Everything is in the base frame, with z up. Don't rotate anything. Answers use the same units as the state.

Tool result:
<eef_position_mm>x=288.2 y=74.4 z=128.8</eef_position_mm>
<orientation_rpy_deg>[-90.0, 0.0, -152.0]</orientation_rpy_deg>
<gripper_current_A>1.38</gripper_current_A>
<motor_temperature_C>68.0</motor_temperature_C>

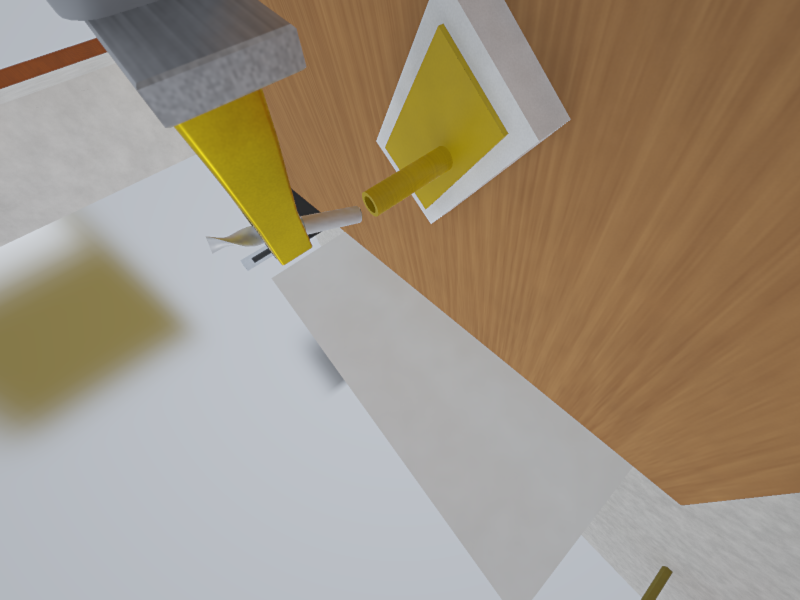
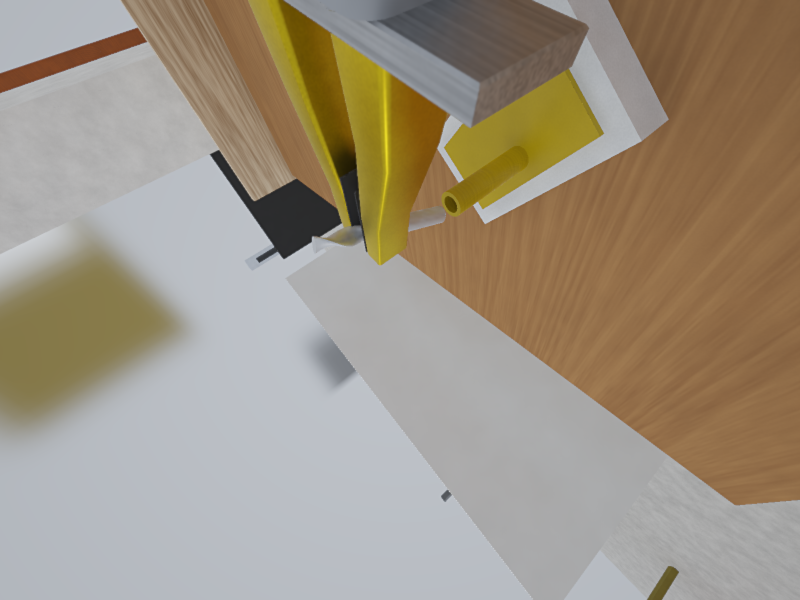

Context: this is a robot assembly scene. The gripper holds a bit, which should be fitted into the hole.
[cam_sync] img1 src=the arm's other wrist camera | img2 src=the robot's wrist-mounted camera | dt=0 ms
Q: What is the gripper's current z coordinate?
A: 128.8 mm
